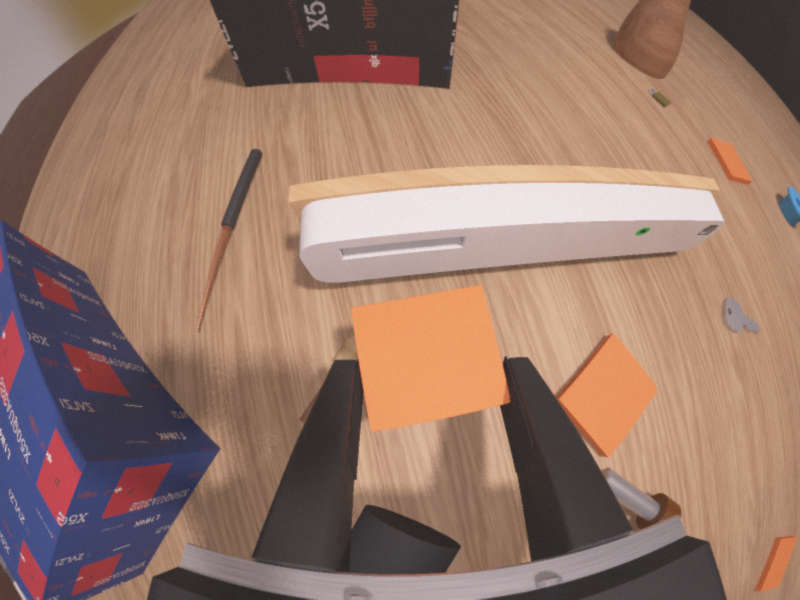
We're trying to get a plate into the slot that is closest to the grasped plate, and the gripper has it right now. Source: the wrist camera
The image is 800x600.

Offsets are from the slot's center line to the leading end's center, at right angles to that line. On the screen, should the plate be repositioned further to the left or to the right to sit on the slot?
It should be repositioned further to the left.
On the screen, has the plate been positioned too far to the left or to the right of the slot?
It has been positioned too far to the right.
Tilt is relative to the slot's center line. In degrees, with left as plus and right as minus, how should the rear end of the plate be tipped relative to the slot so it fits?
+5°
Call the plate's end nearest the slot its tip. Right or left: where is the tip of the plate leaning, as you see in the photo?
left
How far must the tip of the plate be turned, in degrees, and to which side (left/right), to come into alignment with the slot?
5 degrees, right
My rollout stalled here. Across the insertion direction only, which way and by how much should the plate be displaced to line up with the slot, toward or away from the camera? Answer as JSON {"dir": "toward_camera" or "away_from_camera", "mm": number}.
{"dir": "away_from_camera", "mm": 2}
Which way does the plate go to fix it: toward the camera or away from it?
Away from the camera, 2 mm.
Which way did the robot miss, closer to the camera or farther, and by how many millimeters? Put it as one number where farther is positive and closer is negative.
-2 mm
